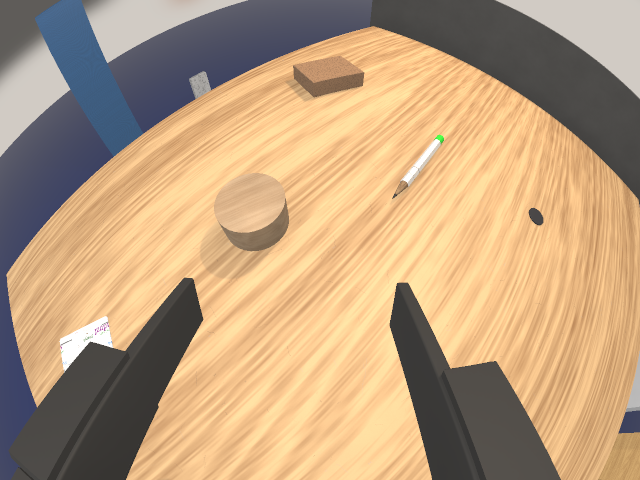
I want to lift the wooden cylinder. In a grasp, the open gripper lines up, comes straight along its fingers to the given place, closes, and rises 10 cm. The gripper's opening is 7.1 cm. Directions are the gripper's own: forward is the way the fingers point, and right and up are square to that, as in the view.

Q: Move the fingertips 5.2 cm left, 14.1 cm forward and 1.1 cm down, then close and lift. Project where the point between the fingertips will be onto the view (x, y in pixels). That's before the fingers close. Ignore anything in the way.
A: [249, 217]

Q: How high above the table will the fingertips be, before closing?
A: 2.6 cm

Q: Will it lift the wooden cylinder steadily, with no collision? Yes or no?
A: Yes

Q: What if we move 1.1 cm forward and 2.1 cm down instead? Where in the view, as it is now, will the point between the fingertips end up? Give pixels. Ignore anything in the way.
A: [297, 330]

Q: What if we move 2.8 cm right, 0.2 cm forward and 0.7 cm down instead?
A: [370, 318]
